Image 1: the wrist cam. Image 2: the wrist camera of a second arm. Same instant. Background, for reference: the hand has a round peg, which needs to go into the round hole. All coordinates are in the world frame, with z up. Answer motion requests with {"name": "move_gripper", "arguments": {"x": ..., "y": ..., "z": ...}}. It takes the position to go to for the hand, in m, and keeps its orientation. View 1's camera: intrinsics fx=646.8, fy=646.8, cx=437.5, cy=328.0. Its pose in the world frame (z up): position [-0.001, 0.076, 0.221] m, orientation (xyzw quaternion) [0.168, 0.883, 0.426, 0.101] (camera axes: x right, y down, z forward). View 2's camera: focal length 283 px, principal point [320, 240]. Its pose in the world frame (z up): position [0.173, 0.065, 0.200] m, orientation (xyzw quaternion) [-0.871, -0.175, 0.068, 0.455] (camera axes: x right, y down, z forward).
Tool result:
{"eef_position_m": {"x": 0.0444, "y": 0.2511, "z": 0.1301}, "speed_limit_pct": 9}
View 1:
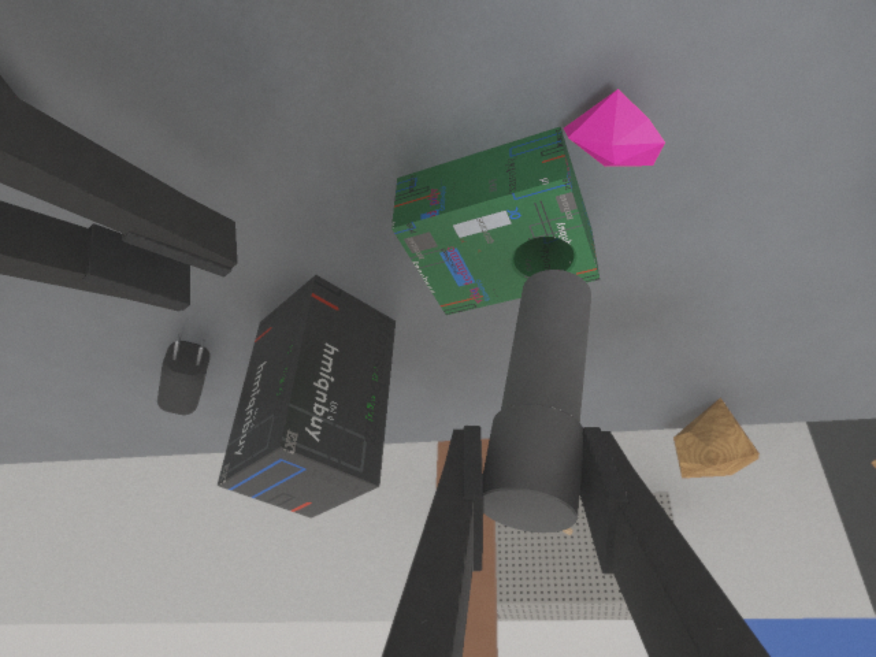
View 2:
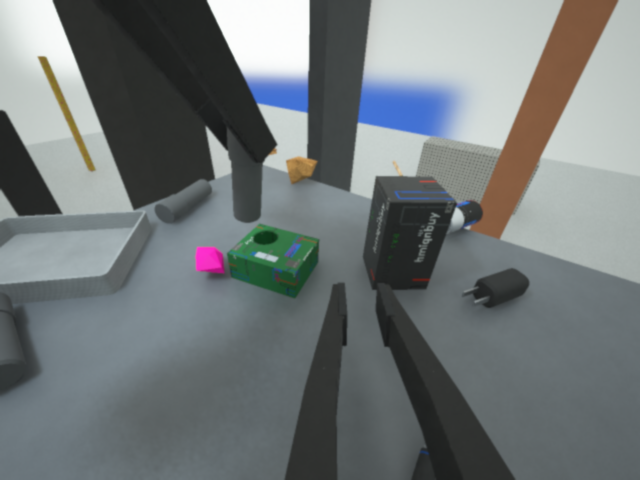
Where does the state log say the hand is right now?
{"x": 0.0444, "y": 0.2511, "z": 0.1301}

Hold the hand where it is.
{"name": "move_gripper", "arguments": {"x": 0.0444, "y": 0.2511, "z": 0.1301}}
